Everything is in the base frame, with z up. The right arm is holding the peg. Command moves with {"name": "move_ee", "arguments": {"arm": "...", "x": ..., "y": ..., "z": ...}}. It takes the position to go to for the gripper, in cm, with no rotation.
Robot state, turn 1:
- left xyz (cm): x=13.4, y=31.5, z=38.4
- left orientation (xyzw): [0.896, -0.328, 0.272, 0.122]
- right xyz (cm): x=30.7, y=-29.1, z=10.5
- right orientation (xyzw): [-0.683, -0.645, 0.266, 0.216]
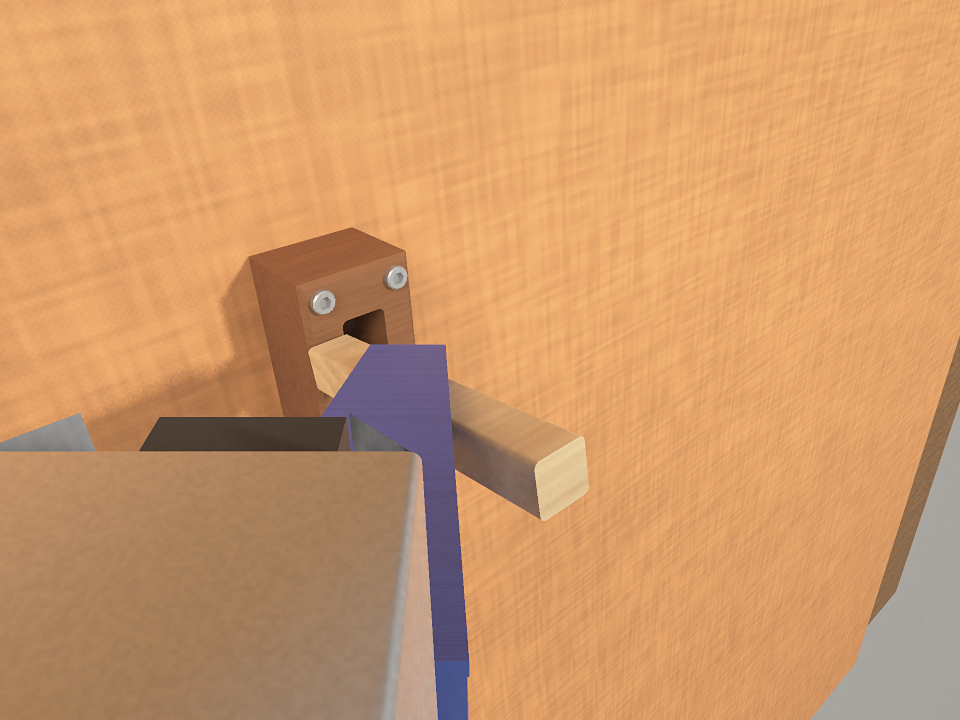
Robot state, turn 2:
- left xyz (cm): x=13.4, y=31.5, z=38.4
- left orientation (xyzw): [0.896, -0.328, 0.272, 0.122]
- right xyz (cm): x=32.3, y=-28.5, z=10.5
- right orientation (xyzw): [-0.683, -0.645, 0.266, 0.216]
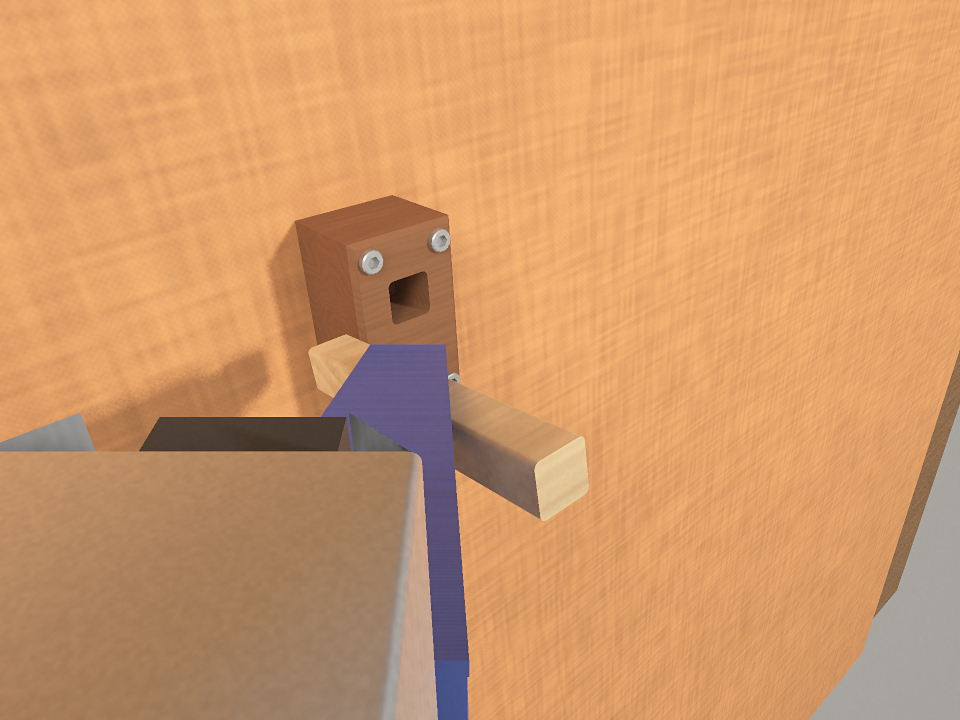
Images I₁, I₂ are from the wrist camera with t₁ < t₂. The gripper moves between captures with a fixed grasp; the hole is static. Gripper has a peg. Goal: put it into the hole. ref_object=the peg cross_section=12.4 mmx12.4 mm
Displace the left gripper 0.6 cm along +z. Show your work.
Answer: Now at x=13.4, y=31.5, z=38.4
Move by x=0.0, y=0.0, z=0.6
x: 13.4 + 0.0 = 13.4
y: 31.5 + 0.0 = 31.5
z: 38.4 + 0.6 = 39.0
=> {"name": "move_ee", "arguments": {"arm": "left", "x": 13.4, "y": 31.5, "z": 39.0}}
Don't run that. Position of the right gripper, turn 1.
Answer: x=30.7, y=-29.1, z=10.5
